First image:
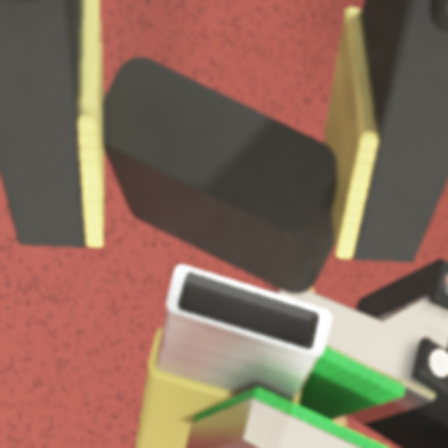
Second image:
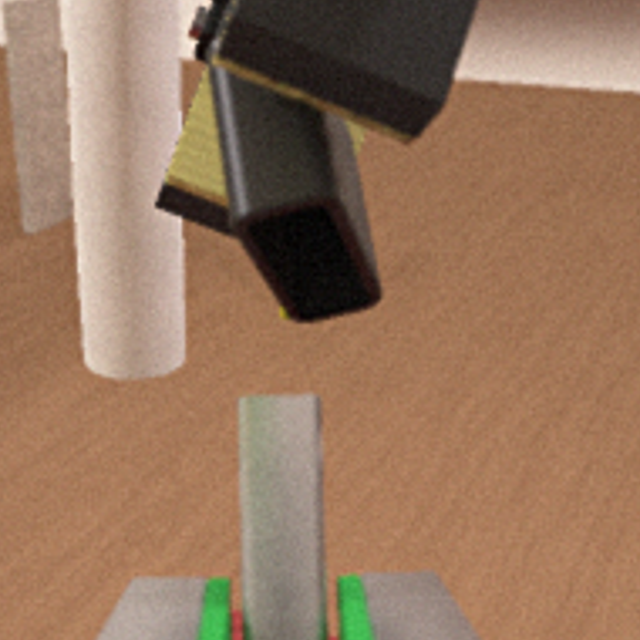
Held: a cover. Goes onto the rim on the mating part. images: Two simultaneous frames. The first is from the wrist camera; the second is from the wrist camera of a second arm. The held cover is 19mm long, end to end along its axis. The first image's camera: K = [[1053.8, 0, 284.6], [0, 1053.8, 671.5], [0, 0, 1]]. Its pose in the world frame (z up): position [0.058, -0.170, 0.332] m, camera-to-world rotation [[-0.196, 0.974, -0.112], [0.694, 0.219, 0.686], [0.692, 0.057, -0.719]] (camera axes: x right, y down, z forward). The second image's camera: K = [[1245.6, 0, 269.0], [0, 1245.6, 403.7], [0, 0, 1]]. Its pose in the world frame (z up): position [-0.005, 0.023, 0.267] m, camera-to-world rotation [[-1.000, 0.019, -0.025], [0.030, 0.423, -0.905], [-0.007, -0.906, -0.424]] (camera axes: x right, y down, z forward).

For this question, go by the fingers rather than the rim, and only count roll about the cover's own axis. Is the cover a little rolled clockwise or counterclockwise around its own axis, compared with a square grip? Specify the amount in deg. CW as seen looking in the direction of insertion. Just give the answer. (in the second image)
clockwise, 27 deg
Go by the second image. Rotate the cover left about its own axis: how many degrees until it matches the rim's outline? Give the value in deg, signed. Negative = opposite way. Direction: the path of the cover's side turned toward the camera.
-13
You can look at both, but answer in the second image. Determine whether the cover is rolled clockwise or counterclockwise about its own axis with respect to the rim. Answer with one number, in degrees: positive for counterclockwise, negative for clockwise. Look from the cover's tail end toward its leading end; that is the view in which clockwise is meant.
-13
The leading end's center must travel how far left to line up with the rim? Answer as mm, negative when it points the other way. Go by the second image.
4
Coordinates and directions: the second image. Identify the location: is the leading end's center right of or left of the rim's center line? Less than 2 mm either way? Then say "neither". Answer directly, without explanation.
right
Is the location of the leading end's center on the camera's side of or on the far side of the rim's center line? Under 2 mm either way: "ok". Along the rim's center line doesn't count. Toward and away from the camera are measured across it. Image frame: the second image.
far side
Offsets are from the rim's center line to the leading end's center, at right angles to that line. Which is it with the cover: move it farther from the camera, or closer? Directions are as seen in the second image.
Move it closer to the camera, 6 mm.
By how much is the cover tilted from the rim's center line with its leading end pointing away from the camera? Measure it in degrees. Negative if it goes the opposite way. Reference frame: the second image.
-12
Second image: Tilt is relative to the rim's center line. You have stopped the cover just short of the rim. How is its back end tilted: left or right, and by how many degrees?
Left, 7°
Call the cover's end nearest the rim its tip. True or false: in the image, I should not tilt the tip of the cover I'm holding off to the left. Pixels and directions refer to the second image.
False
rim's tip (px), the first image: (249, 310)
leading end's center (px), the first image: (231, 220)
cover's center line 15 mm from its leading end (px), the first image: (219, 163)
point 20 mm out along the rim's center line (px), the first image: (274, 244)
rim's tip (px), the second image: (279, 415)
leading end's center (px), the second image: (313, 267)
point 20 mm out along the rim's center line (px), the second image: (274, 208)
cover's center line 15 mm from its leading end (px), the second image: (291, 139)
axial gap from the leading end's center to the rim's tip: 16 mm
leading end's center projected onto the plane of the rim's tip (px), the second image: (318, 423)
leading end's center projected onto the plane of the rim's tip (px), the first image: (216, 274)
